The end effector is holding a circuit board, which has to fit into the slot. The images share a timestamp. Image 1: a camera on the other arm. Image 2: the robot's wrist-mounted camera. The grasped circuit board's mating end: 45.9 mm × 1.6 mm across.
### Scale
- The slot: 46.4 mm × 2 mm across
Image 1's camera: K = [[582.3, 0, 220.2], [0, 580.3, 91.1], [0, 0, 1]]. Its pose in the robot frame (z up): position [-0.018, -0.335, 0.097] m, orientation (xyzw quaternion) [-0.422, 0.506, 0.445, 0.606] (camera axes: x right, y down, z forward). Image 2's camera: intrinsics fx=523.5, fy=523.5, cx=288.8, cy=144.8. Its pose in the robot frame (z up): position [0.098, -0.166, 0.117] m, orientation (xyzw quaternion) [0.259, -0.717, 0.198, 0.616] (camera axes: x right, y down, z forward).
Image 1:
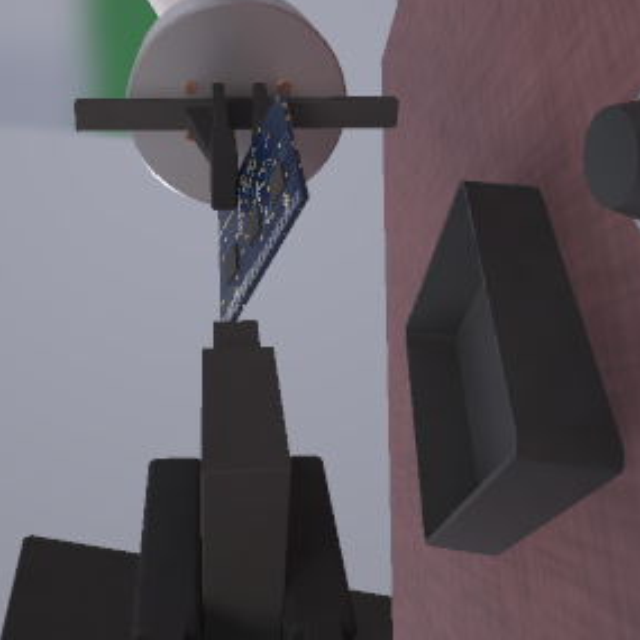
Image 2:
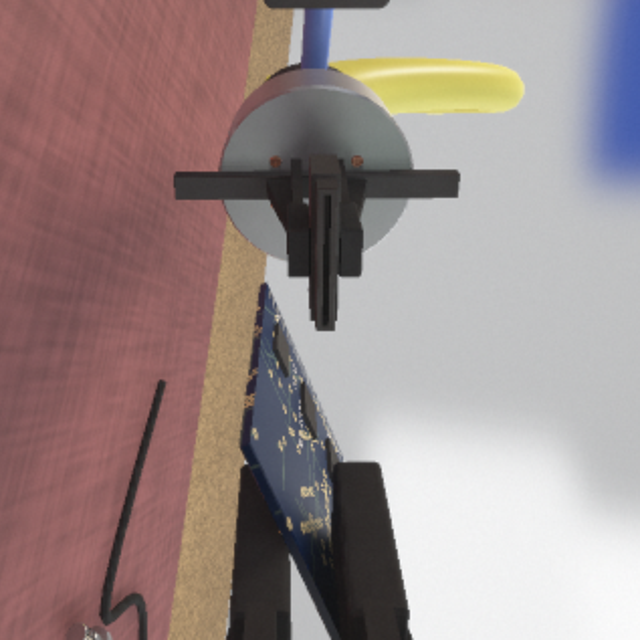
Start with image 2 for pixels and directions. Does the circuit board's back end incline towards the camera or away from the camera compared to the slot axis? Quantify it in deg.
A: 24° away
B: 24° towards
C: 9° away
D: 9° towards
D
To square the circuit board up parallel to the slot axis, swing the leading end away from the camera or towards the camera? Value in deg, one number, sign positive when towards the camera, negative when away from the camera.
+9
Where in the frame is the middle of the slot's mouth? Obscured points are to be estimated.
(326, 263)
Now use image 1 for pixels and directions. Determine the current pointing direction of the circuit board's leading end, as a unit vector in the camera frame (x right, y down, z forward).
[0.02, 0.47, -0.88]
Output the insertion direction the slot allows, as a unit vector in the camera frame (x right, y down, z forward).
[0.02, 0.32, -0.95]
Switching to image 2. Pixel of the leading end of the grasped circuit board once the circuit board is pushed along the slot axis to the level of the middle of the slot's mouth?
(298, 262)
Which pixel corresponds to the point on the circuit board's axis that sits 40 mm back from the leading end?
(308, 532)
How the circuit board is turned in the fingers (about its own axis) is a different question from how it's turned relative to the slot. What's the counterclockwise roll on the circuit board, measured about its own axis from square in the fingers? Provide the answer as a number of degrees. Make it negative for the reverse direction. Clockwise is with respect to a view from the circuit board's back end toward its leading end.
+21
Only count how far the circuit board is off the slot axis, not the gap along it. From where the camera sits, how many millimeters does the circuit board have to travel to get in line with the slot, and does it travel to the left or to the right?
8.4 mm, to the right
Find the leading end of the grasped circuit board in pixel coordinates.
(302, 371)
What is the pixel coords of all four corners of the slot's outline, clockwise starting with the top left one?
(324, 194), (331, 194), (328, 326), (322, 326)
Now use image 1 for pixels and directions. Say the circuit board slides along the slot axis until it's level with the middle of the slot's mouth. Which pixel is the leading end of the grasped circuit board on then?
(288, 450)
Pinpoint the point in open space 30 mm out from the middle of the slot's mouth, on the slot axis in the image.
(226, 319)
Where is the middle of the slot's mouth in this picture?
(233, 453)
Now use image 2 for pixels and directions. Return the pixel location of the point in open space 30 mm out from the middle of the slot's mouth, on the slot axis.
(334, 329)
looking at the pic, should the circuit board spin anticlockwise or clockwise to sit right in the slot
clockwise
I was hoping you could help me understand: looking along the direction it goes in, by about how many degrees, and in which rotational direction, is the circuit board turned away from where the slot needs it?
22° counterclockwise
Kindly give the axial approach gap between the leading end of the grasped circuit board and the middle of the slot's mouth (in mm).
44.9 mm
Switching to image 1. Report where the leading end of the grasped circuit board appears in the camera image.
(262, 272)
